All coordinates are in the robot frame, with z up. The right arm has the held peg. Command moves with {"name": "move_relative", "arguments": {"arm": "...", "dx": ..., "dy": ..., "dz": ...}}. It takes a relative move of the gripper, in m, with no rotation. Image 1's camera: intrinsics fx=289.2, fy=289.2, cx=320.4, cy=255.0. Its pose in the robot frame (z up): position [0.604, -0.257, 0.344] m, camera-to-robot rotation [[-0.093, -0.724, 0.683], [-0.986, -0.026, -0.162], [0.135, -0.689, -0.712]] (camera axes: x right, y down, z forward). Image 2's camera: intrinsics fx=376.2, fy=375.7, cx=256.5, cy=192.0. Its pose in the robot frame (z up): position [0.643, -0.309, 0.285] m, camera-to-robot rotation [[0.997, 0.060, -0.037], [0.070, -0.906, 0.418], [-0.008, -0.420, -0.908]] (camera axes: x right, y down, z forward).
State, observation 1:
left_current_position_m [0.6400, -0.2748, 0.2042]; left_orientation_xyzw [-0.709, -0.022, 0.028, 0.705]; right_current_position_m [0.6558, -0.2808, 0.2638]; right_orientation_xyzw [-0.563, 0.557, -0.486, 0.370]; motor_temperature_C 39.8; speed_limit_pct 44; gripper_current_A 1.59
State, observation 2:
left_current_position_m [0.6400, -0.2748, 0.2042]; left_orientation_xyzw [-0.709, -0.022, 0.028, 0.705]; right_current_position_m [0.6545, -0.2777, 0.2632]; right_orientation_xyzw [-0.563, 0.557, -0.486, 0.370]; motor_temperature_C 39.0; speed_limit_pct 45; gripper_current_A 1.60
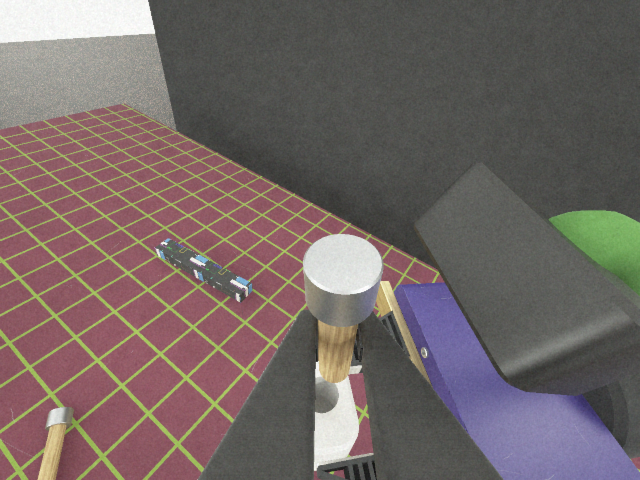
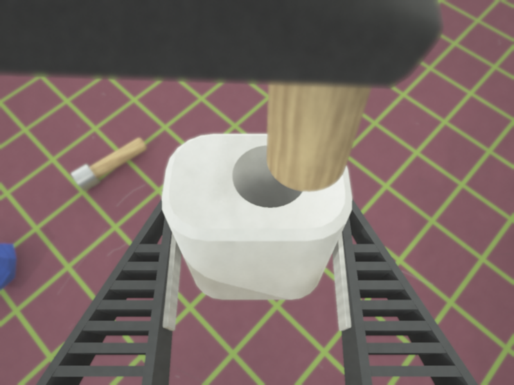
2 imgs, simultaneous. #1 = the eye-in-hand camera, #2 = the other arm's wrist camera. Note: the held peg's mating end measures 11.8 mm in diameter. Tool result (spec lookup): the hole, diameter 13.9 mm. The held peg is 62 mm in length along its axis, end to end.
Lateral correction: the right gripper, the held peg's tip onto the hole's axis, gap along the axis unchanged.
{"name": "move_relative", "arguments": {"arm": "right", "dx": -0.0053, "dy": 0.0050, "dz": -0.0005}}

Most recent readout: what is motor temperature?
39.0 C
